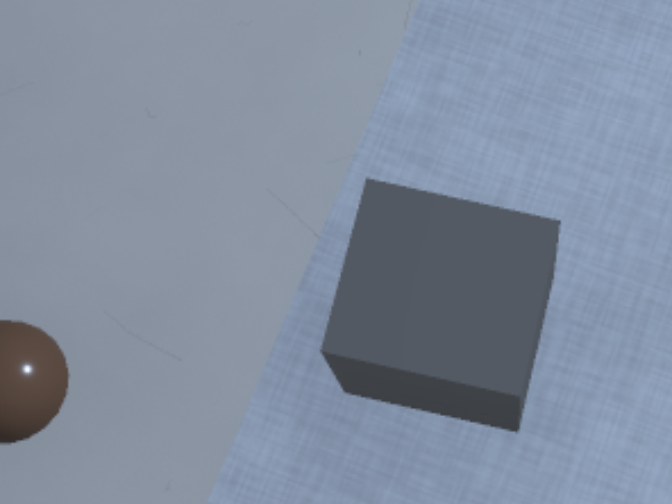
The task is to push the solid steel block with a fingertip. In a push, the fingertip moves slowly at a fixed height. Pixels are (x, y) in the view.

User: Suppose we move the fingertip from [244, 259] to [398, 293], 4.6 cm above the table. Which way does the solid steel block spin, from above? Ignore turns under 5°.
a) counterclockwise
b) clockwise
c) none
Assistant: c
